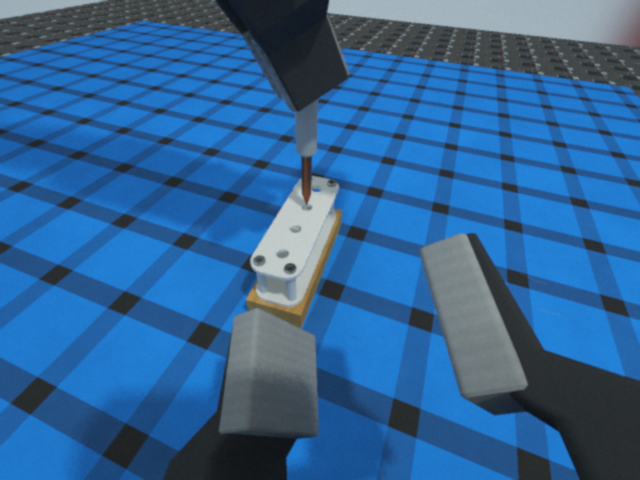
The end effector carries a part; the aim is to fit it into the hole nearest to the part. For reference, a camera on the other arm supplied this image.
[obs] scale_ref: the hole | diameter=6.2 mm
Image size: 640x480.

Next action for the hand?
It's lined up and straight, so push it straight in.
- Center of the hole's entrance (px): (306, 207)
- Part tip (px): (306, 204)
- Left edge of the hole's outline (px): (301, 207)
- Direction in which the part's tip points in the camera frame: [-0.03, 0.70, 0.72]
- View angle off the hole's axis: 51°
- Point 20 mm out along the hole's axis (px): (306, 178)
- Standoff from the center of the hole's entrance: 1.8 mm
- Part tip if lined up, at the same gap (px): (306, 204)
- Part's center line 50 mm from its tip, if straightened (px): (306, 121)
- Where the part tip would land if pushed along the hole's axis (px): (306, 207)
